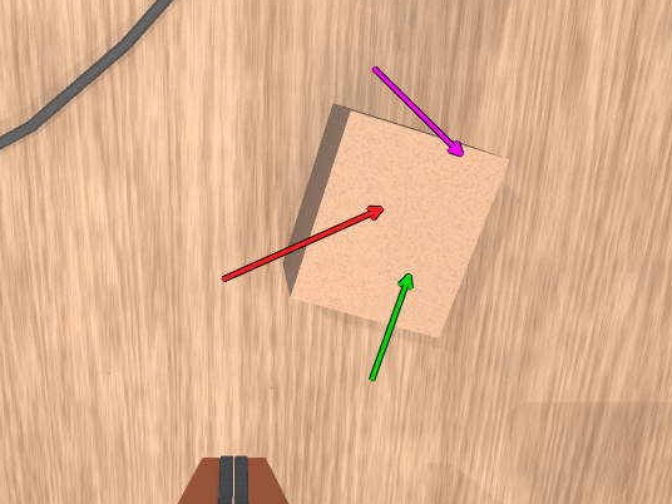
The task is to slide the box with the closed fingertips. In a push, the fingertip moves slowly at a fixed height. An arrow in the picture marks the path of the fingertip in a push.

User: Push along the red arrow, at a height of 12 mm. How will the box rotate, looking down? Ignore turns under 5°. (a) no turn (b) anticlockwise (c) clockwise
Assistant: b
